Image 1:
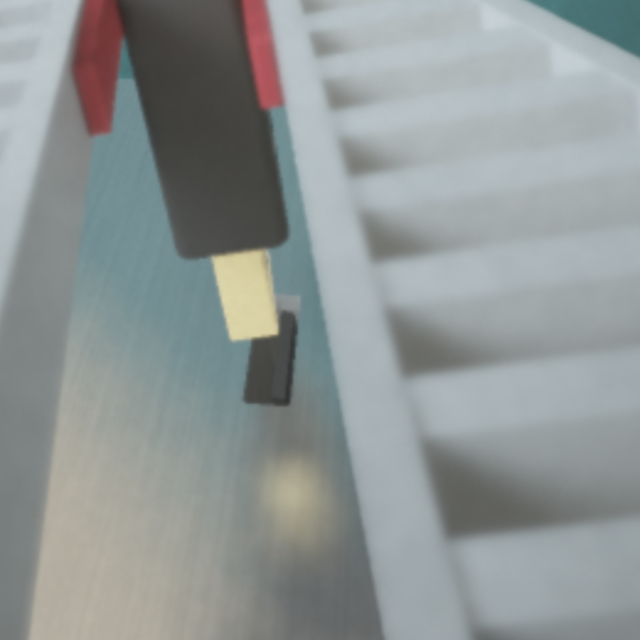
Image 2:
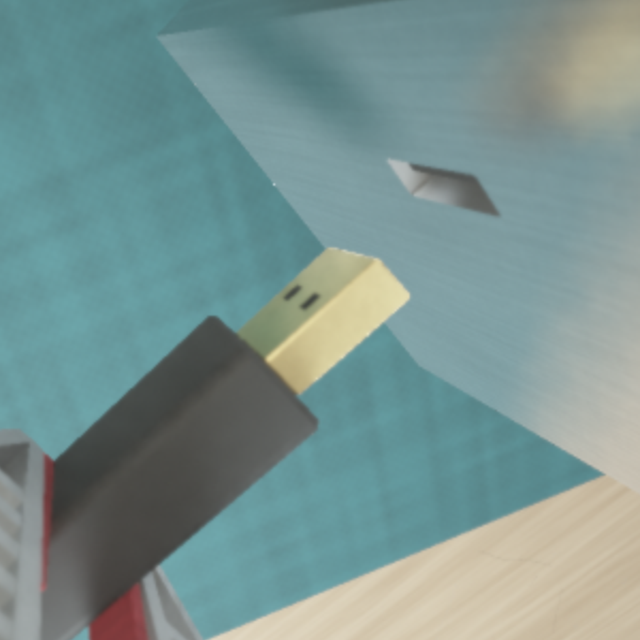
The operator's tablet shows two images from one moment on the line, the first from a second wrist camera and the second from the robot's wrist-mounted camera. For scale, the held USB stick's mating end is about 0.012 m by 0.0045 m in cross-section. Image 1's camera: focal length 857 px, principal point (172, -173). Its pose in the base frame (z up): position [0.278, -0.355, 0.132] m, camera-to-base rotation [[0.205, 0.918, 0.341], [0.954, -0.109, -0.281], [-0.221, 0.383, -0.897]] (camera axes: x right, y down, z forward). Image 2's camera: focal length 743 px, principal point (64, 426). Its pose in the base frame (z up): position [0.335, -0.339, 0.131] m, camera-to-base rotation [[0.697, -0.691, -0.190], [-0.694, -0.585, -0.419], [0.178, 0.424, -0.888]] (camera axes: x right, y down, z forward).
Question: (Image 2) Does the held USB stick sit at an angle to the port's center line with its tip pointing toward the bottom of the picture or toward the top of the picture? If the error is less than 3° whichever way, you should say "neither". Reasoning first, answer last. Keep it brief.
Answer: Tip at (367, 269)
30 mm back along its center line: (120, 491)
If it were straight, that would be at (124, 498)
The difference has a component of 8.1 px toward the top of the picture
At about 10.45 px/mm, that's 8.1 / 10.45 = 0.8 mm
Its back end leans asin(0.8 / 30) = 2° that way, so its tip points toward the bottom of the picture
=> neither
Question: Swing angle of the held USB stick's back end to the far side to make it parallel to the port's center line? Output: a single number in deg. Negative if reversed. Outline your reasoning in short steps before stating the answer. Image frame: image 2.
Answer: If it were straight, the held USB stick would be seen about 77° from end-on
It's seen about 79° from end-on
Its back end leans 79 - 77 = 2° to the far side, so its tip points to the near side
=> -2
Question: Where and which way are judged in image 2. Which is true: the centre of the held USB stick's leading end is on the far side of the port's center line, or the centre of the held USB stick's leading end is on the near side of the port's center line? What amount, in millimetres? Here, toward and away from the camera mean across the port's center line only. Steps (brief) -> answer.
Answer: Image 2: tip at (367, 269), port at (440, 186)
Image 1: tip at (250, 286), port at (273, 346)
Let g be the gap along the axis, d the offset away from image 2's camera, and s the offset downward in image 2
s ≈ 0.9 mm
In image 2 it looks 8.4 mm out along the axis: 0.94 g + 0.33 d = 8.4
In image 1 it looks 5.4 mm out along the axis: 0.62 g + 0.76 d - 0.18 s = 5.4
Solving: g = 8.9 mm, d = 0.0 mm
=> 0.0 mm
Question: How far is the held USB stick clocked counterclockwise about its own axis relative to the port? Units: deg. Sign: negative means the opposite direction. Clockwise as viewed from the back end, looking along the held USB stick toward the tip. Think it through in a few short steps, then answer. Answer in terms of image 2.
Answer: Across its tip, its midline runs from (351, 250) to (383, 287)
Matched to the port, that would run from (354, 251) to (380, 286)
So it's rolled about 13° counterclockwise
=> 13
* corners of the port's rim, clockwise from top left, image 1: (258, 293), (301, 295), (290, 406), (242, 402)
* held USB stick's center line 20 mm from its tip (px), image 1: (214, 118)
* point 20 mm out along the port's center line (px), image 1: (238, 196)
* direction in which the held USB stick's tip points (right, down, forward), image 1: [0.19, 0.93, 0.30]
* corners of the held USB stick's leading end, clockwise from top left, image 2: (329, 245), (378, 257), (413, 297), (358, 279)
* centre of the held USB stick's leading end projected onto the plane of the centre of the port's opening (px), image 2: (448, 193)
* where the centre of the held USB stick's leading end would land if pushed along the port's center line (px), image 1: (265, 349)
